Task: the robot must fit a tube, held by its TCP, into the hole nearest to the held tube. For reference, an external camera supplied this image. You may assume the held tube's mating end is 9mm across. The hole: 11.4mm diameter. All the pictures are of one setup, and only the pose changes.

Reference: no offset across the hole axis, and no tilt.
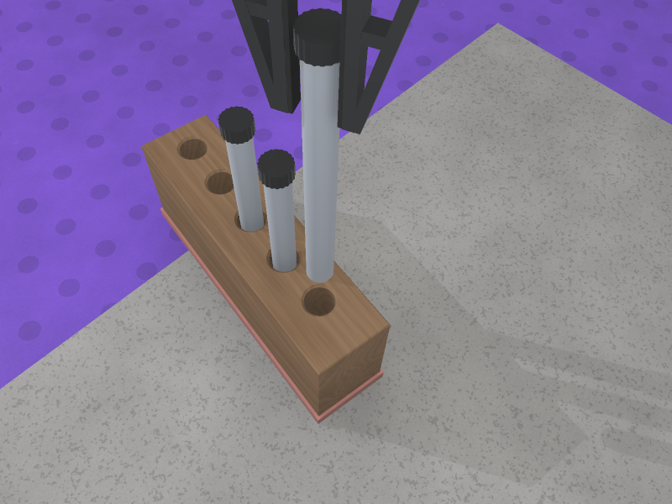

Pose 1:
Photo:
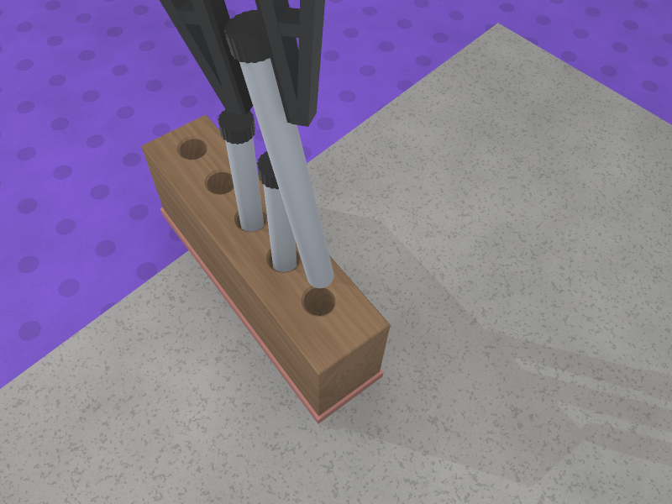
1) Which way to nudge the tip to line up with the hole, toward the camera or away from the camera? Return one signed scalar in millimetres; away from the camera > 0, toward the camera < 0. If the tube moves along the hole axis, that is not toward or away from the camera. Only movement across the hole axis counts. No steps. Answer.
0.2
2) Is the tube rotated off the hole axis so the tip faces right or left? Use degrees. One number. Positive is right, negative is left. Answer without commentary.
9.2
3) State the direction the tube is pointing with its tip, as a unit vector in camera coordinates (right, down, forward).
[0.14, 0.59, 0.80]
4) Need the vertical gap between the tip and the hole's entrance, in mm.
15.9 mm

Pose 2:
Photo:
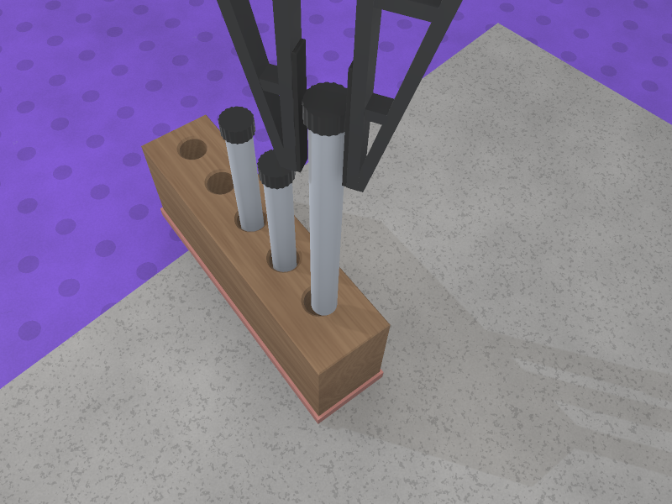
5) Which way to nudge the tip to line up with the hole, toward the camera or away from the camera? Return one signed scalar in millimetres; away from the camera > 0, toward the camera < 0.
3.9
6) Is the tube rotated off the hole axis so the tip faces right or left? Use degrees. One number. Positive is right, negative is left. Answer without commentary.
0.0
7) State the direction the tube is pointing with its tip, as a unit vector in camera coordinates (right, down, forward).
[-0.03, 0.53, 0.84]
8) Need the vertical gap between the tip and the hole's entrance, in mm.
3.7 mm

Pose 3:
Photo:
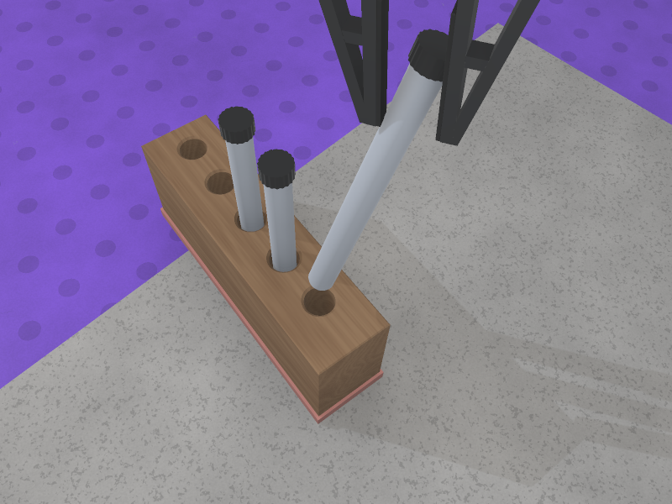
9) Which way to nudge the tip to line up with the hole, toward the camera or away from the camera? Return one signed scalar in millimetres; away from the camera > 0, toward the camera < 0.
-0.6
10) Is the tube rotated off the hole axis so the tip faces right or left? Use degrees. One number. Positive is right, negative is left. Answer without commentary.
-15.8
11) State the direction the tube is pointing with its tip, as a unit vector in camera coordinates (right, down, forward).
[-0.30, 0.57, 0.76]
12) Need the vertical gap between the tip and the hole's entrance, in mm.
13.0 mm

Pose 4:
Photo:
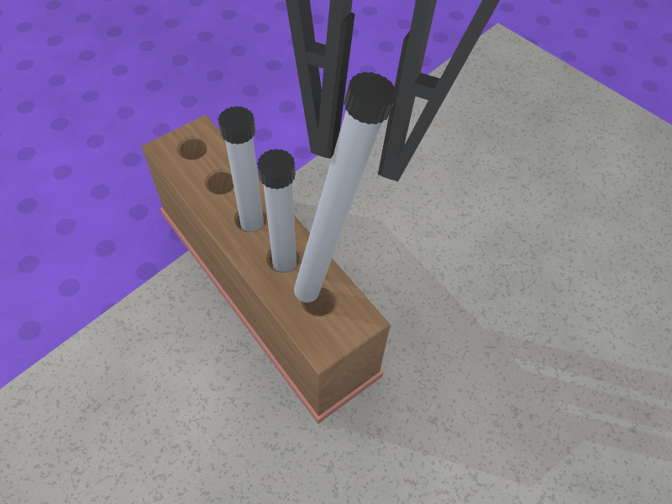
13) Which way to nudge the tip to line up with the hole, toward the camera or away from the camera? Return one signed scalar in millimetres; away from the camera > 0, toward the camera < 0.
-1.9
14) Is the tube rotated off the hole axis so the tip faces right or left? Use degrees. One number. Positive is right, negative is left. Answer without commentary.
-10.0
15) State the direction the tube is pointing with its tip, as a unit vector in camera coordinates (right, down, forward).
[-0.20, 0.53, 0.82]
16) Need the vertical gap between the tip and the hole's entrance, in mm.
2.5 mm

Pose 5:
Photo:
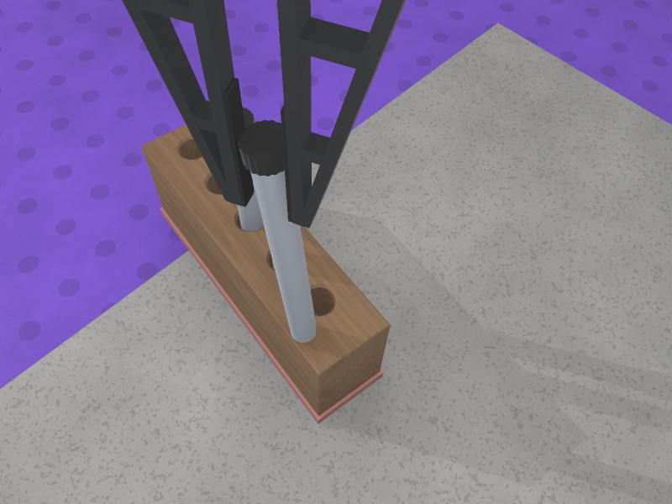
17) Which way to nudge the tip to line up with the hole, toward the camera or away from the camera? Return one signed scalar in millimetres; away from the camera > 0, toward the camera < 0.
12.9
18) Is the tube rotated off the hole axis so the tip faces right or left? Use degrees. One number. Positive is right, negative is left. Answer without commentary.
3.9
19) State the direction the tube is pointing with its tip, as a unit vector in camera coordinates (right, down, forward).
[0.04, 0.53, 0.85]
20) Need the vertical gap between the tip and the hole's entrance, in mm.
1.6 mm

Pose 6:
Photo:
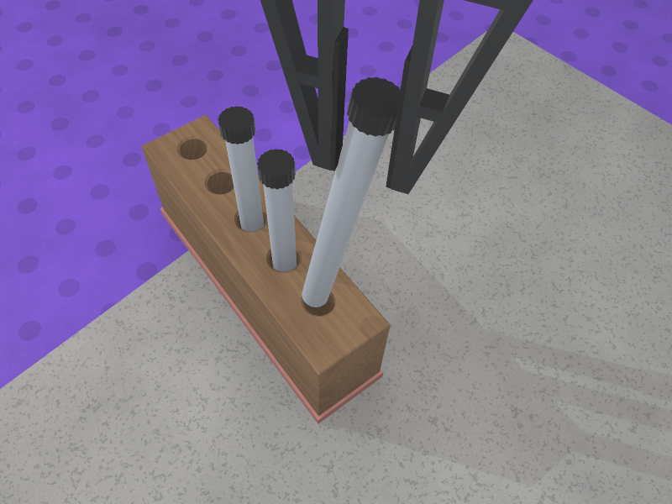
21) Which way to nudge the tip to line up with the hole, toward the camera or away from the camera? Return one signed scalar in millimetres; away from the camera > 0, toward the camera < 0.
4.4
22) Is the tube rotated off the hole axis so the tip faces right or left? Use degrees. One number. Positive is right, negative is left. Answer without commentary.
-8.0
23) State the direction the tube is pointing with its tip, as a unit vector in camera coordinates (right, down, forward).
[-0.16, 0.48, 0.86]
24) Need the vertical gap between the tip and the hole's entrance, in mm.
11.2 mm

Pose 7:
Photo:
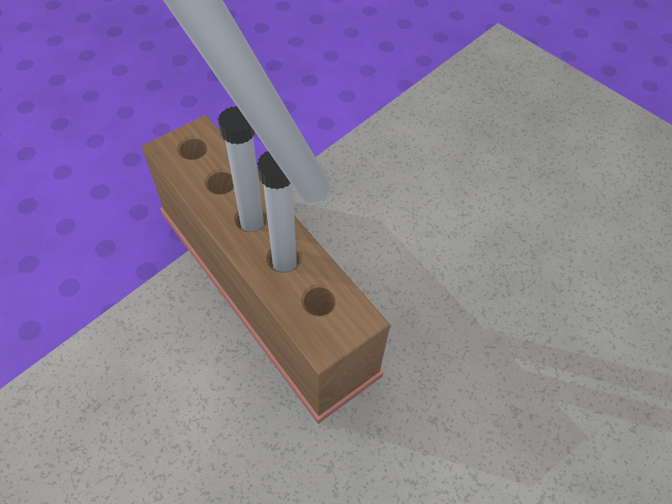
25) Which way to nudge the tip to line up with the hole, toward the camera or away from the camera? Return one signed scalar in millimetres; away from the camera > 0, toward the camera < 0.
-1.3
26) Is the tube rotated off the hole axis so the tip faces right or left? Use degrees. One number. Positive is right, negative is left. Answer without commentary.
18.7
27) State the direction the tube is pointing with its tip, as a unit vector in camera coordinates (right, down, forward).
[0.30, 0.42, 0.86]
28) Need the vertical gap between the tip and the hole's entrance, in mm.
61.4 mm
